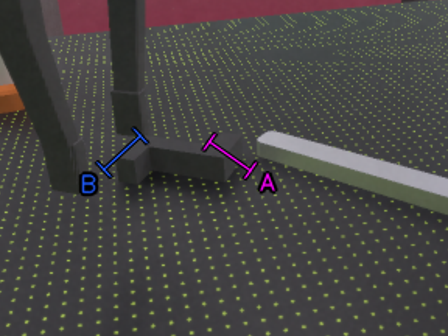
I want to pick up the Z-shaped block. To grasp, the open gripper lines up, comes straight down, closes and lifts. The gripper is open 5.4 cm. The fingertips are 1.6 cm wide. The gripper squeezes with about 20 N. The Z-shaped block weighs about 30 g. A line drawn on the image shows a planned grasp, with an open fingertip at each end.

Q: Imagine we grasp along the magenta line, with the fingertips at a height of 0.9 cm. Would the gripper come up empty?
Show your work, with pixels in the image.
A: Open fingertips: [209, 141] and [250, 170]
Way in: clear.
The fingers overlap it by 1.0 cm from their tips.
Width at the pads: 2.6 cm
Once gripped, the pads press on it head-on.
Weight: about 30 g
Center of mass: [181, 157], 3.2 cm horizontally from the middle of where it's gripped
The pads can hold that.
Answer: No
